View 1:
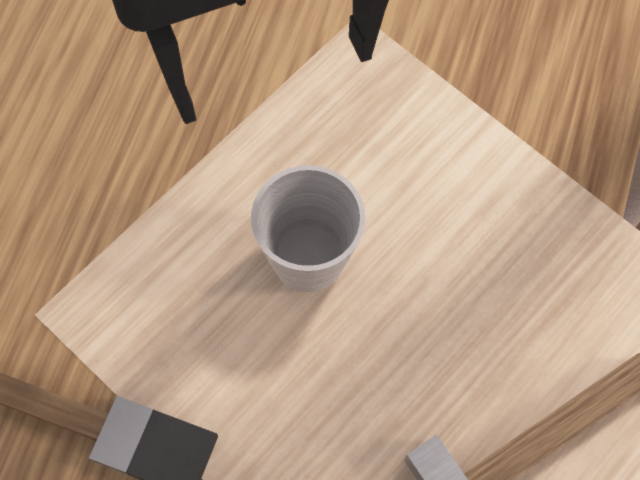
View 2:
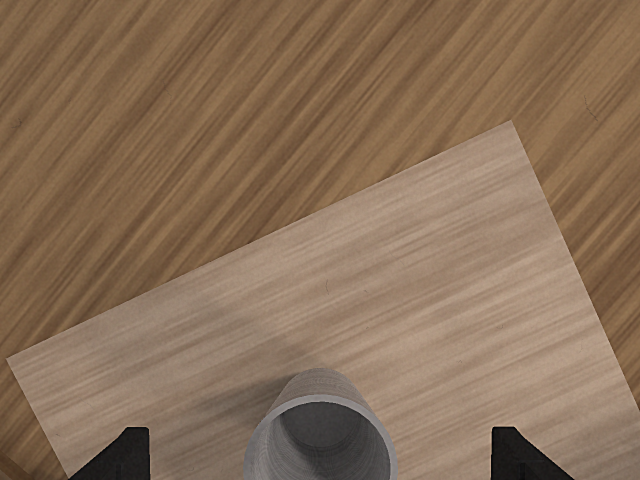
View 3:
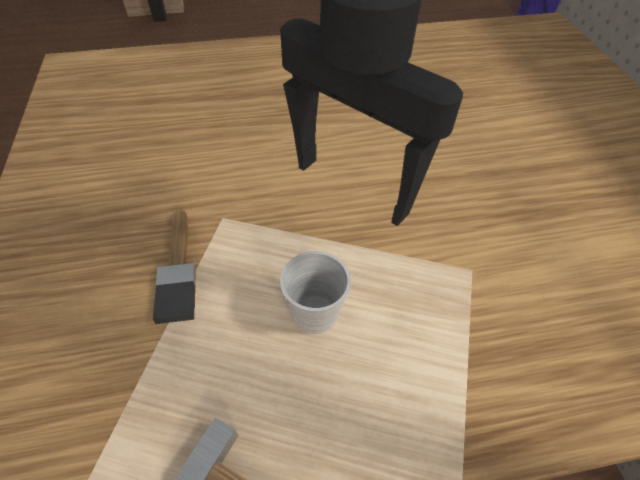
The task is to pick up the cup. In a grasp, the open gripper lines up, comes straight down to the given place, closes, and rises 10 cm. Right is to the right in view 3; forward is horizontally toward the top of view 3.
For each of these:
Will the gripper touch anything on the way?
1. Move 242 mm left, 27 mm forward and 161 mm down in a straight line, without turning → Yes
